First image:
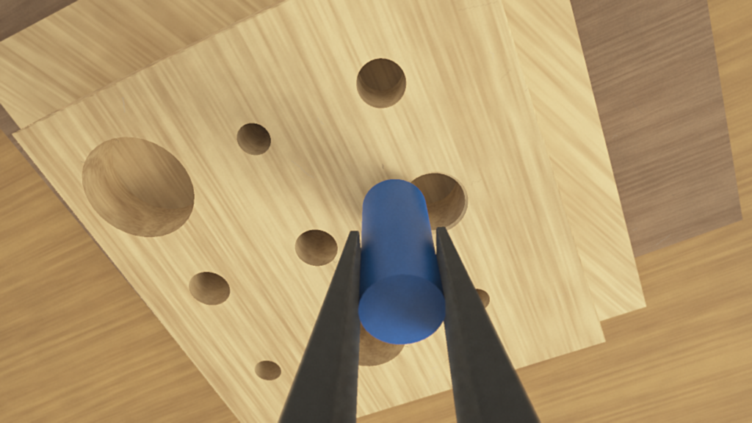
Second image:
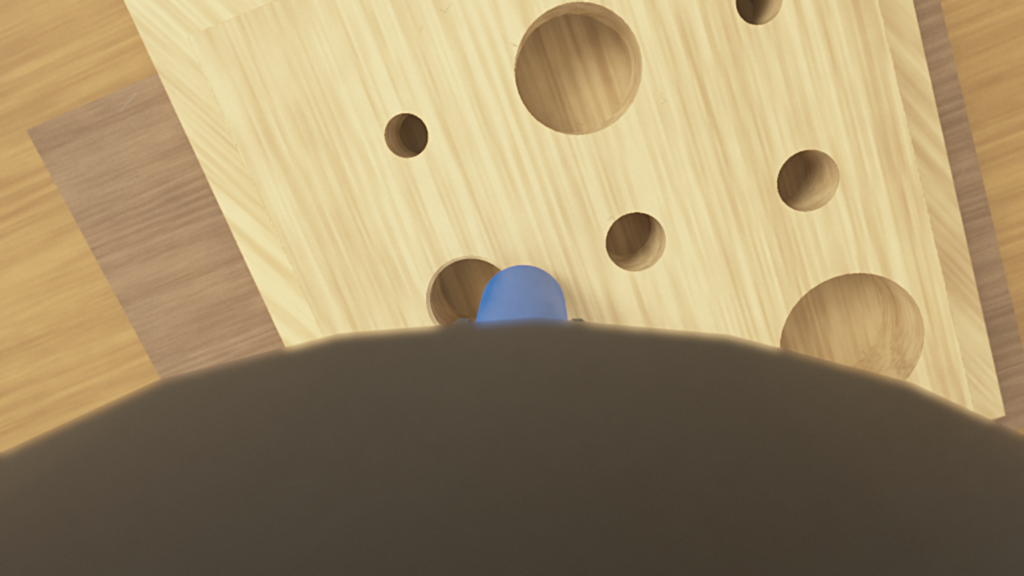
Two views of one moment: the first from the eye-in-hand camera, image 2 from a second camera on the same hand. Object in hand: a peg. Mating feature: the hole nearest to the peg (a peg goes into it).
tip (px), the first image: (394, 208)
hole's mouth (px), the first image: (433, 203)
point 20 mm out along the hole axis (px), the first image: (439, 232)
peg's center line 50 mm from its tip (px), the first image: (401, 298)
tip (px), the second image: (523, 305)
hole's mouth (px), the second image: (471, 300)
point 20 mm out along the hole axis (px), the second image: (465, 322)
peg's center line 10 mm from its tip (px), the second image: (522, 316)
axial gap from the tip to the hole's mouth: 3.0 mm
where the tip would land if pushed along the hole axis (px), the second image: (523, 302)
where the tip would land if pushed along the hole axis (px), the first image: (393, 204)
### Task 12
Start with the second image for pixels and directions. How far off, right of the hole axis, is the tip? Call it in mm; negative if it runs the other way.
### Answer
13.3
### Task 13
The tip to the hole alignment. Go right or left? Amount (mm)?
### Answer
left, 13.3 mm
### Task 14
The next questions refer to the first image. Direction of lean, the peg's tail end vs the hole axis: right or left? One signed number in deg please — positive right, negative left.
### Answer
1
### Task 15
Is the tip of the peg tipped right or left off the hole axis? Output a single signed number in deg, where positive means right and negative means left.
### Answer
-1
